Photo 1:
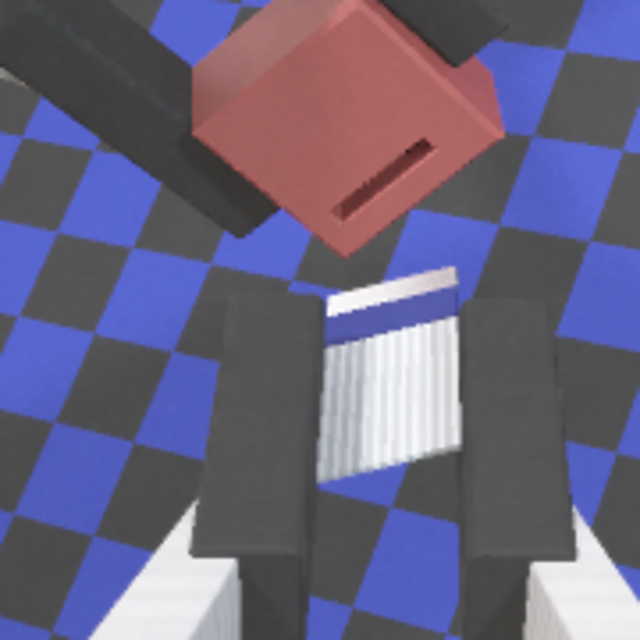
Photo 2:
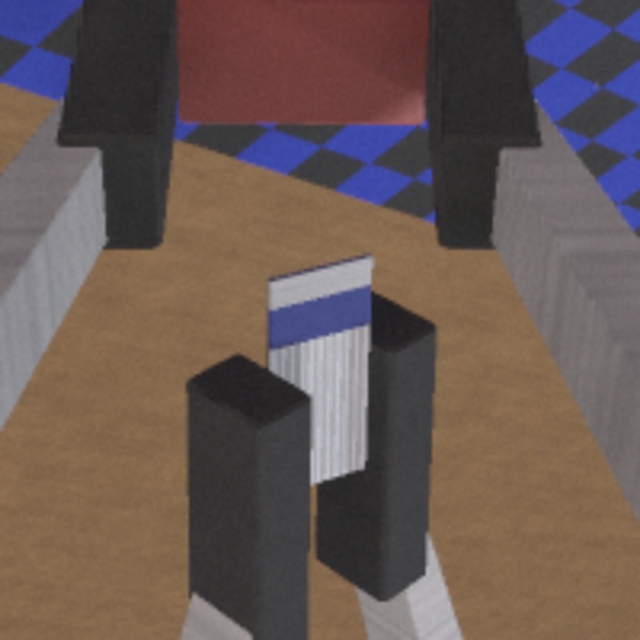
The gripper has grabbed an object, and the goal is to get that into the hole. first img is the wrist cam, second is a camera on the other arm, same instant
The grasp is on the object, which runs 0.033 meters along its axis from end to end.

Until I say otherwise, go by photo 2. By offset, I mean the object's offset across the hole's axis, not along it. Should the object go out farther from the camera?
Yes
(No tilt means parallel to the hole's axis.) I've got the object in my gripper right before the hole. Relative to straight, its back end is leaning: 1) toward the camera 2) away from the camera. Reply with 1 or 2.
1
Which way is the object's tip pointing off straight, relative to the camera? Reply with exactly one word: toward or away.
away
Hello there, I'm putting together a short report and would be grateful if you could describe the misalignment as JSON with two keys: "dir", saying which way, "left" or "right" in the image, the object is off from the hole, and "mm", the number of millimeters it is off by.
{"dir": "right", "mm": 4.1}
